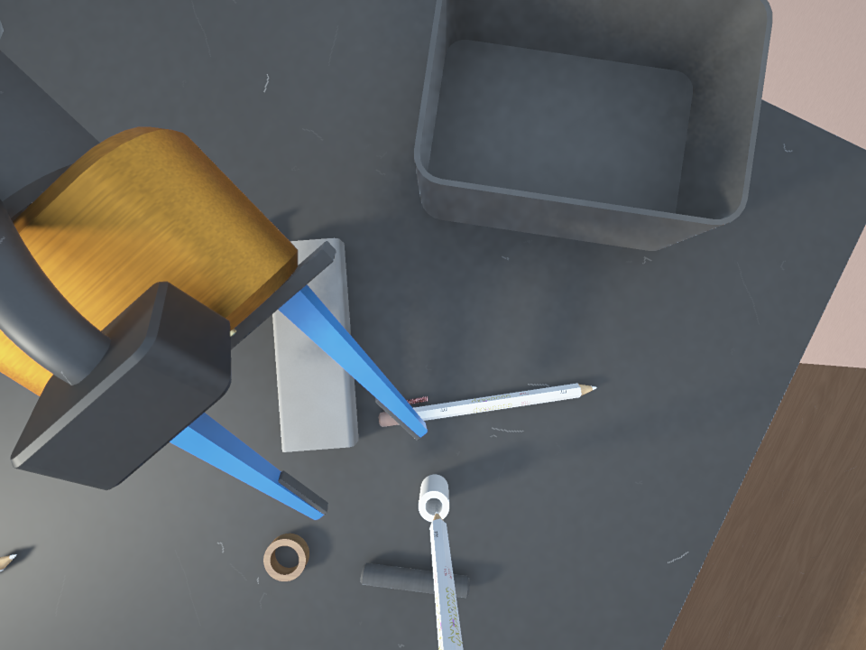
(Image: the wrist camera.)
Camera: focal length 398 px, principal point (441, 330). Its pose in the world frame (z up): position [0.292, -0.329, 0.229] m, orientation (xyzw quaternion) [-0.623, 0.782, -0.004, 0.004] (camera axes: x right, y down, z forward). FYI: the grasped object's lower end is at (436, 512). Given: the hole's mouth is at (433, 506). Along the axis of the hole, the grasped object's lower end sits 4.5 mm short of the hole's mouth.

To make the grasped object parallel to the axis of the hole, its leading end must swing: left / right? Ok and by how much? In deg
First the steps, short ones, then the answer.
Leading end at (436, 512)
50 mm back along its center line: (445, 597)
If it were straight, that would be at (435, 571)
The difference has a component of 11.5 px right
At about 2.66 px/mm, that's 11.5 / 2.66 = 4.3 mm
Its back end leans asin(4.3 / 50) = 5° that way, so its leading end points left
Answer: right, 5 deg

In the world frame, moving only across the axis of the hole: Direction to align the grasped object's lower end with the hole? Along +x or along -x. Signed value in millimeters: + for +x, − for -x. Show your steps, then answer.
Move right ≈ -1.5 mm, along [-0.26, -0.97, 0.00]
Move to the far side ≈ -0.8 mm, along [-0.97, 0.26, 0.00]
x: -1.5 × -0.26 + -0.8 × -0.97 = 1.2 mm
Answer: 1.2

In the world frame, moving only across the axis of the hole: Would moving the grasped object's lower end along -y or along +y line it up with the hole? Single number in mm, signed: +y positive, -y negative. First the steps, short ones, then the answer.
Move right ≈ -1.5 mm, along [-0.26, -0.97, 0.00]
Move to the far side ≈ -0.8 mm, along [-0.97, 0.26, 0.00]
y: -1.5 × -0.97 + -0.8 × 0.26 = 1.2 mm
Answer: 1.2

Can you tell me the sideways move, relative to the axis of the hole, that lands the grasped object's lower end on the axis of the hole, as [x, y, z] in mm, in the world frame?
[1.2, 1.3, 0.0]

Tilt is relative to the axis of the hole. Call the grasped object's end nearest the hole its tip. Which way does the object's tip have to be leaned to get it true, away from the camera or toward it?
Away

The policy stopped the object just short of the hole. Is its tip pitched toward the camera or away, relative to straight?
Its tip is pitched toward the camera.

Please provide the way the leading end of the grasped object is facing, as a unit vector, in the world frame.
[0.23, 0.03, -0.97]

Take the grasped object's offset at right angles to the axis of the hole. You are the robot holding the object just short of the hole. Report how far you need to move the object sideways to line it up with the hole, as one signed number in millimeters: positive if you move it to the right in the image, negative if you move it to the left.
-1.5 mm

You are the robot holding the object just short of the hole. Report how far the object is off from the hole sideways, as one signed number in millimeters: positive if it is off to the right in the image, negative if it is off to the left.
+1.5 mm

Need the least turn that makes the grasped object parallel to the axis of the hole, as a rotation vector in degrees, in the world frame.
[-2, 13, 0]

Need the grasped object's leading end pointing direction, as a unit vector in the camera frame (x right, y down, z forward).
[-0.08, -0.20, 0.98]

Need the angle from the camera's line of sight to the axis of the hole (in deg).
23 deg

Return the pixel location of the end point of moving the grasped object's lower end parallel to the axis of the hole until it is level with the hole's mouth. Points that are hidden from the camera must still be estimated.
(436, 508)
